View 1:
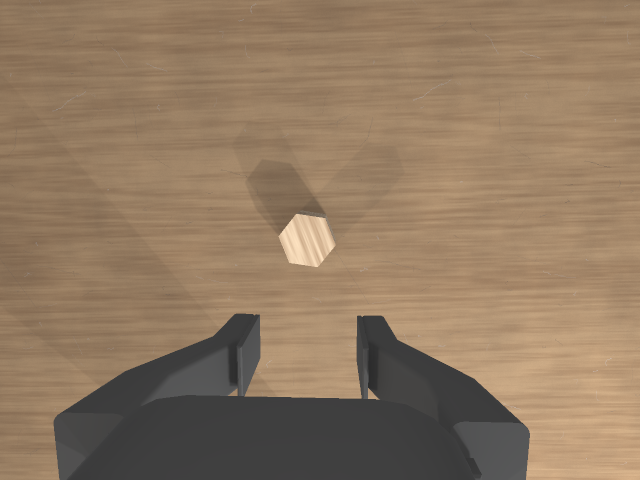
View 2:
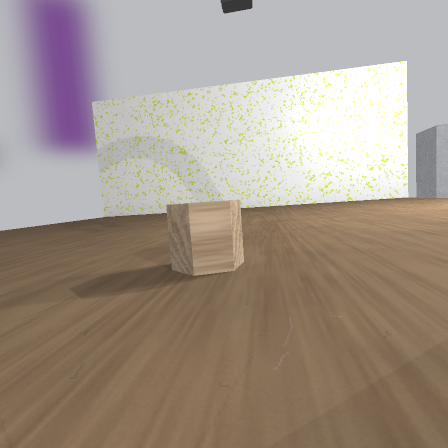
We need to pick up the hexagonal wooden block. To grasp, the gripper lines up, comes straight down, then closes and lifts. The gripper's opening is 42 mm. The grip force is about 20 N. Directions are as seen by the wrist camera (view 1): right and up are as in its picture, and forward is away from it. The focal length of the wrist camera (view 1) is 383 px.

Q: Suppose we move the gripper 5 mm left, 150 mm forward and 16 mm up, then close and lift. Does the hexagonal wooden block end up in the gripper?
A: No
